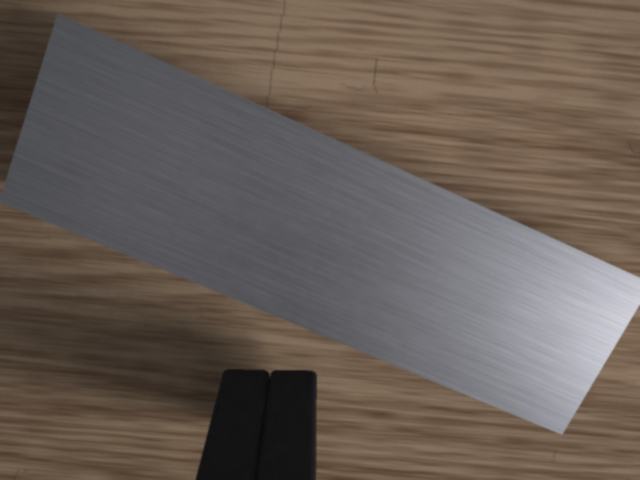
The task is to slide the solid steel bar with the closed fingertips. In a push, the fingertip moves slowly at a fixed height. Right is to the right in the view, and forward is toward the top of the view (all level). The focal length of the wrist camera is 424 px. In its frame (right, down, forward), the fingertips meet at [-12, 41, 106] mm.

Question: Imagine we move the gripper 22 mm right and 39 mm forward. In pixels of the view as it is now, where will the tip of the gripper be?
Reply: [364, 251]

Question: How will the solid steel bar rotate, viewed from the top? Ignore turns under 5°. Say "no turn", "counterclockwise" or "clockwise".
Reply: counterclockwise
